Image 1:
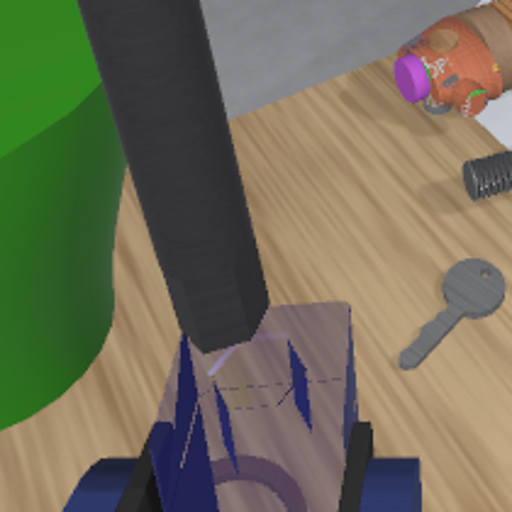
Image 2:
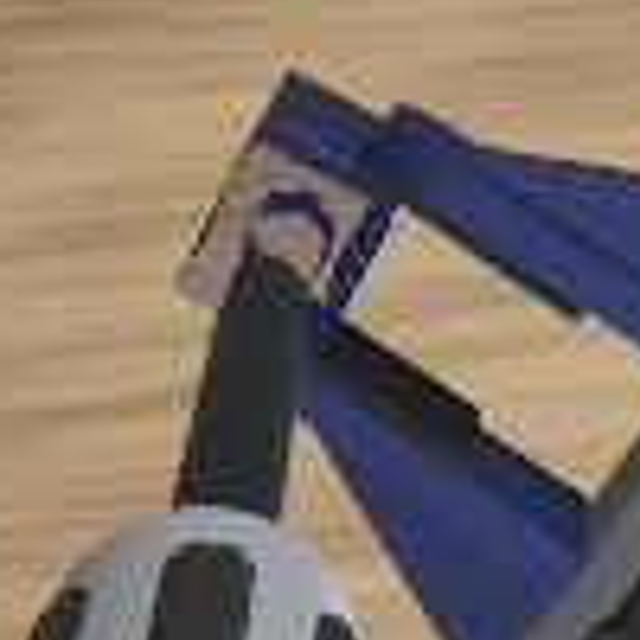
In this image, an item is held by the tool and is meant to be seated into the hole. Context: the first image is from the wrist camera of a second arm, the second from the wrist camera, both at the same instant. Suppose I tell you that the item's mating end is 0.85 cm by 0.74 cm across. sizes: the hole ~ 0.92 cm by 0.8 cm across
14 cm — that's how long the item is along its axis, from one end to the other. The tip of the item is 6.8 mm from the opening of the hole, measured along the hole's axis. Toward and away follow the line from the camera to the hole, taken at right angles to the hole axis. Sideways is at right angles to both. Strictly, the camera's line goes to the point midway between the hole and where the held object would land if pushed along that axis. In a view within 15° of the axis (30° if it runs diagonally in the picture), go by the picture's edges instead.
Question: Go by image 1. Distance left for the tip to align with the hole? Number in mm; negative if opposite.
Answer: -2.3
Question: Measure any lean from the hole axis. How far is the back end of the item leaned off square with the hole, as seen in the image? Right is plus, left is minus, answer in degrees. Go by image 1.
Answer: -4°
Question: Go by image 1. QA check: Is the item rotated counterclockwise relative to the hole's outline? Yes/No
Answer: Yes
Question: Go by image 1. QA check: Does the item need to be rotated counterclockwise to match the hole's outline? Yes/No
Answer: No
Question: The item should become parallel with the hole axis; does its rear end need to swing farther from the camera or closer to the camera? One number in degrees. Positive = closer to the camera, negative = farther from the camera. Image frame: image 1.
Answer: -3
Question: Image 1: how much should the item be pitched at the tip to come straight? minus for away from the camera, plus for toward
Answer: +3°
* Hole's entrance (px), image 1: [258, 368]
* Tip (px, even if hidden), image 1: [226, 319]
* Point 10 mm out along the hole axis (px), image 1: [248, 292]
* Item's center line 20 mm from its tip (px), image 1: [183, 158]
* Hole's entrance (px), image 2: [284, 252]
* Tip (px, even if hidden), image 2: [266, 291]
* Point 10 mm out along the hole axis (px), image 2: [275, 280]
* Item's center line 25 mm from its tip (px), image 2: [247, 395]
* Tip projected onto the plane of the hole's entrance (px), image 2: [273, 272]
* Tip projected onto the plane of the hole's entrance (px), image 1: [234, 370]
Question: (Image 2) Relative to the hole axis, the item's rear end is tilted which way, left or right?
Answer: Right
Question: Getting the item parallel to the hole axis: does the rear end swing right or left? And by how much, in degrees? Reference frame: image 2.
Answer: 3° left
